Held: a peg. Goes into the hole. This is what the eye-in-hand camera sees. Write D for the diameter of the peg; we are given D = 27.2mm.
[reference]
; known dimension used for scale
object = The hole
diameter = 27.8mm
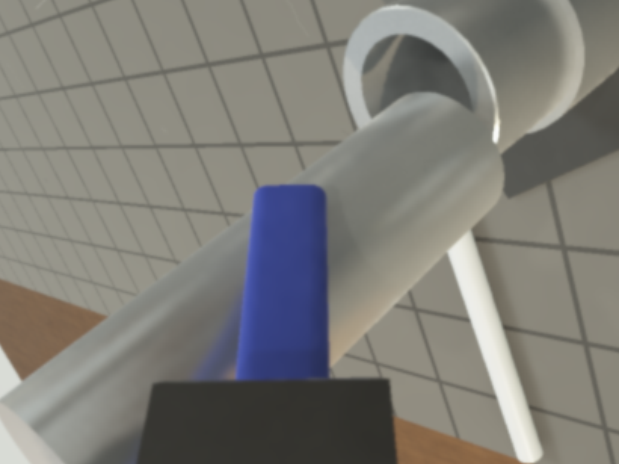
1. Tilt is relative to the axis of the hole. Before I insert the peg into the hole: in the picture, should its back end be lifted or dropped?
Lifted
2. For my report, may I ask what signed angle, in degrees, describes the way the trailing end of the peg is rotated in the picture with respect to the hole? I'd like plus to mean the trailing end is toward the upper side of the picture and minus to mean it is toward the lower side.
-3°
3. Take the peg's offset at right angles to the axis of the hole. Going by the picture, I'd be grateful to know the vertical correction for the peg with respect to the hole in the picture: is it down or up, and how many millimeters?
Up, 12.0 mm
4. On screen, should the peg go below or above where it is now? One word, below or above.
above
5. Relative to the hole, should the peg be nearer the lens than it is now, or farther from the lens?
Farther
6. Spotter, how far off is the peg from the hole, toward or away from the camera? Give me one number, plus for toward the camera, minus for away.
+5.2 mm
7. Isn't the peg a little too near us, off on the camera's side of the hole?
Yes
